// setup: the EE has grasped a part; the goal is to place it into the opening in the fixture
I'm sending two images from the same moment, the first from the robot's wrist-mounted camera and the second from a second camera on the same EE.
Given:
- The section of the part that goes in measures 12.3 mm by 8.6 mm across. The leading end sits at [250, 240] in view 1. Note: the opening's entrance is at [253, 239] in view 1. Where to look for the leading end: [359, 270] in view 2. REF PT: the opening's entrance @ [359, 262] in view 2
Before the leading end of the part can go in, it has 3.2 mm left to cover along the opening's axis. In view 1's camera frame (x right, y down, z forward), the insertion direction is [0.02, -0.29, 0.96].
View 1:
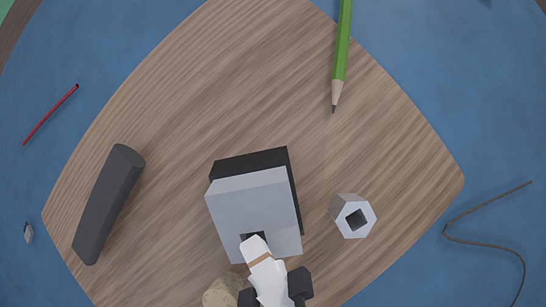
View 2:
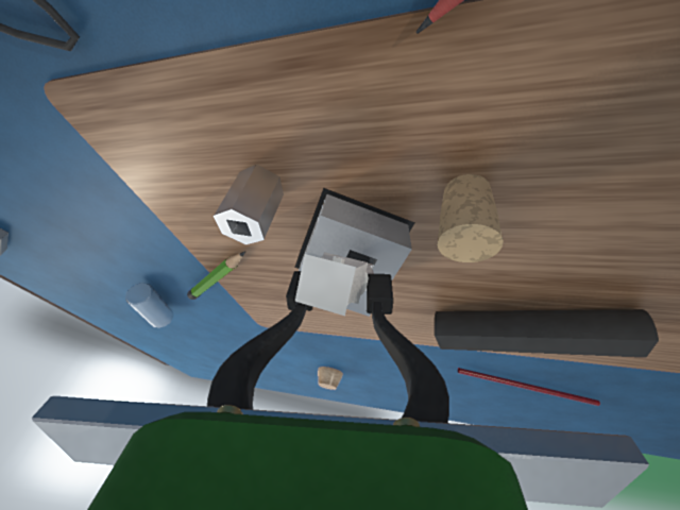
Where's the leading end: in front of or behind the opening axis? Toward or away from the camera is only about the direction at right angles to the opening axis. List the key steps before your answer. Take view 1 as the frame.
View 1: leading end at [250, 240], opening at [253, 239]
View 2: leading end at [359, 270], opening at [359, 262]
Let g be the gap along the axis, d the offset away from view 1's camera, and s the offset to the right in view 1
s ≈ -1.6 mm
In view 1 it looks 1.0 mm out along the axis: 0.63 g + 0.78 d + 0.01 s = 1.0
In view 2 it looks 3.5 mm out along the axis: 0.61 g - 0.61 d - 0.52 s = 3.5
Solving: g = 3.1 mm, d = -1.2 mm
=> in front
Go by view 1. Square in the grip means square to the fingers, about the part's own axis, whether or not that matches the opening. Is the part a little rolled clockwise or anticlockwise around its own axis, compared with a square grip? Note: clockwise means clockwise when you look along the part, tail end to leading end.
clockwise
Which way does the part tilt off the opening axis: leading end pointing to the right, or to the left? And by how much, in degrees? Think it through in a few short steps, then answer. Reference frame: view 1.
Leading end at [250, 240]
30 mm back along its center line: [275, 287]
If it were straight, that would be at [244, 281]
The difference has a component of 32.6 px to the right
At about 2.17 px/mm, that's 32.6 / 2.17 = 15.0 mm
Its tail end leans asin(15.0 / 30) = 30° that way, so its leading end points to the left
=> left, 30°
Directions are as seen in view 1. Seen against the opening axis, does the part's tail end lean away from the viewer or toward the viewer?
away
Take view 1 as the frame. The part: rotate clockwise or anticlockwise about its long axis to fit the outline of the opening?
clockwise
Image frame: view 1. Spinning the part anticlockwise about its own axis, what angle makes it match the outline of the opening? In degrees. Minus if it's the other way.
-14
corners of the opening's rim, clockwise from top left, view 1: [239, 234], [263, 230], [267, 244], [244, 248]
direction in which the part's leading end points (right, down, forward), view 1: [-0.44, -0.56, 0.70]
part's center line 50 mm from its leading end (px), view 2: [325, 284]
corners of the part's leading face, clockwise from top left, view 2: [351, 260], [371, 265], [368, 279], [348, 274]
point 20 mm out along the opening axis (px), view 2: [357, 291]
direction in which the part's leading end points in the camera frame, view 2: [0.28, -0.04, 0.96]
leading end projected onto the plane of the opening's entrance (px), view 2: [360, 265]
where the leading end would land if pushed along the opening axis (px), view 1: [251, 237]
